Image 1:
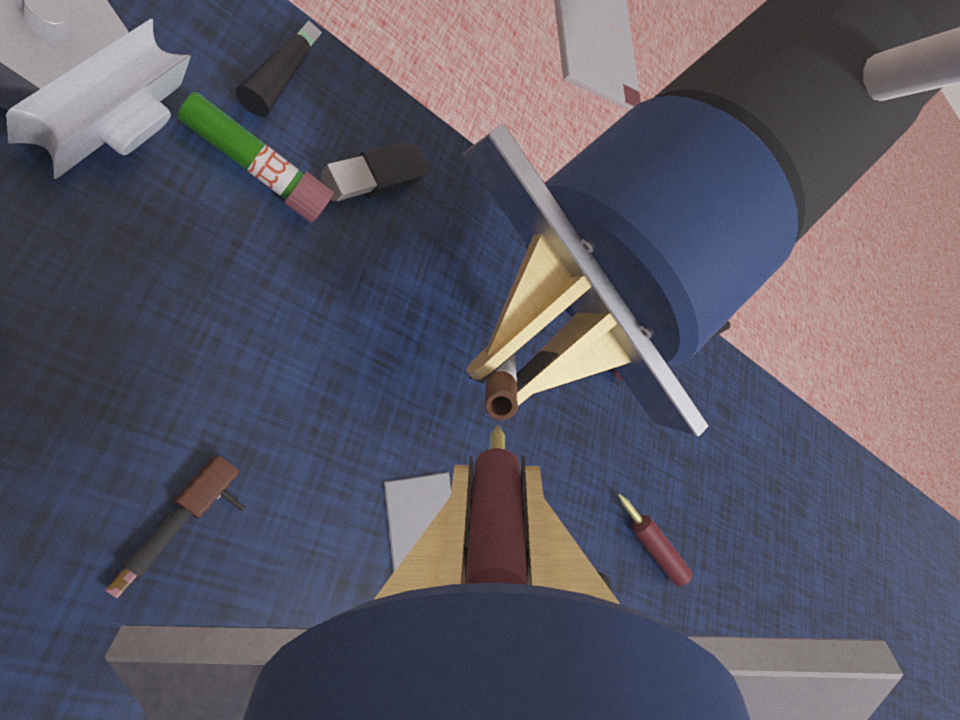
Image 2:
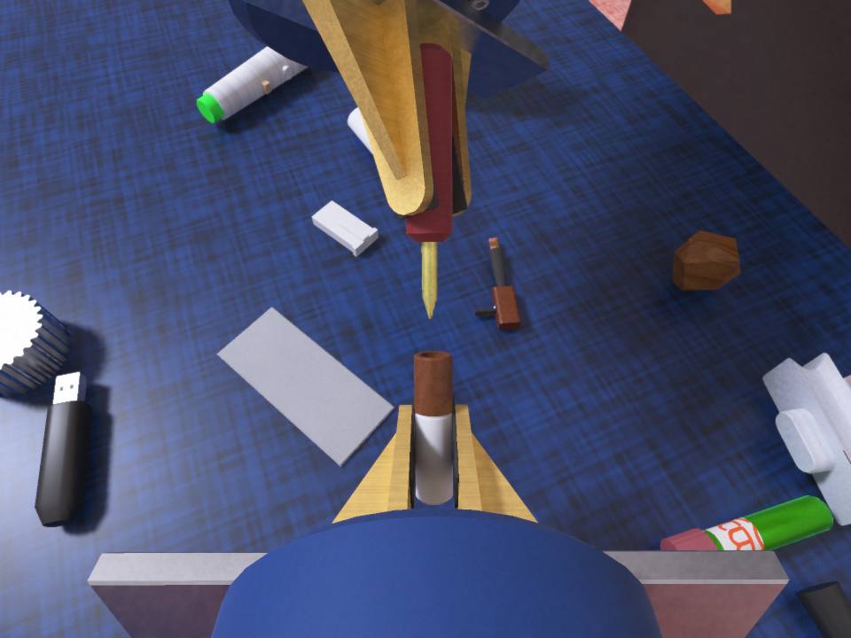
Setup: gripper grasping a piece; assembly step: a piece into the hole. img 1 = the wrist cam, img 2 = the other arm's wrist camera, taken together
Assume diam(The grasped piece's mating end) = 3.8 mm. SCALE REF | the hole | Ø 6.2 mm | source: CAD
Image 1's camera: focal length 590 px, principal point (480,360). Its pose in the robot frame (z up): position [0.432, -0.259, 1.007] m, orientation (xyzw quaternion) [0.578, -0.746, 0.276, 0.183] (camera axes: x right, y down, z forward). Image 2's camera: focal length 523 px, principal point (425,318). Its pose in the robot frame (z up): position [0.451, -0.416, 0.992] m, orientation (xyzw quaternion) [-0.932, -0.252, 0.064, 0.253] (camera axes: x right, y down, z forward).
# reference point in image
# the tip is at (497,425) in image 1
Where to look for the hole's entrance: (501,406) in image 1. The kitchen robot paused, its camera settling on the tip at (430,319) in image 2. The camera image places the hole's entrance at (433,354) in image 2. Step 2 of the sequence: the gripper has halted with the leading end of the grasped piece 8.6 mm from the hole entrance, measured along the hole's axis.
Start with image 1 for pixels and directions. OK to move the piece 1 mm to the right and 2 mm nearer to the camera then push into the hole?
Yes. It's already straight, so go ahead.
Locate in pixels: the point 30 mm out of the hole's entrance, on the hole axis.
(501,463)
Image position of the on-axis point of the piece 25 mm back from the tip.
(497,478)
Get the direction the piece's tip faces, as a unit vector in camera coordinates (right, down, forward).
[0.03, -0.39, 0.92]
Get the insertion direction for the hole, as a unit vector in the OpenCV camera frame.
[0.03, -0.39, 0.92]
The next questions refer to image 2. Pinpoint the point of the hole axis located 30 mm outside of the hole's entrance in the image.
(431,231)
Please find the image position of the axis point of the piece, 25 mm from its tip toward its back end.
(429,215)
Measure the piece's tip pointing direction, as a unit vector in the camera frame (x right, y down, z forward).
[0.01, 0.99, 0.15]
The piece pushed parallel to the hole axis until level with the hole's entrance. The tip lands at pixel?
(430,353)
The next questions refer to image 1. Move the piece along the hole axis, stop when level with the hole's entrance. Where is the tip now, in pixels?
(497,410)
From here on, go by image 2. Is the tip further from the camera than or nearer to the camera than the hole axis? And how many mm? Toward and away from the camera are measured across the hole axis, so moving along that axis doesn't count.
2 mm further
